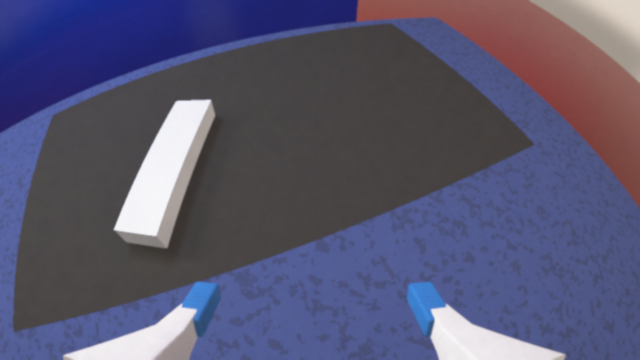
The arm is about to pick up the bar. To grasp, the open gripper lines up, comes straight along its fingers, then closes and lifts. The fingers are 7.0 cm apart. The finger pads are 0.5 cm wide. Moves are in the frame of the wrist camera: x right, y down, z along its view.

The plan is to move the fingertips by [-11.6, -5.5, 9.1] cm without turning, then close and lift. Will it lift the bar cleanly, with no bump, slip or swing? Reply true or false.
false

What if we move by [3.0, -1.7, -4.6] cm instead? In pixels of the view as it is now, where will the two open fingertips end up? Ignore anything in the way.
[283, 302] and [558, 274]

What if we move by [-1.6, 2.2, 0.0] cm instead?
[188, 336] and [362, 344]
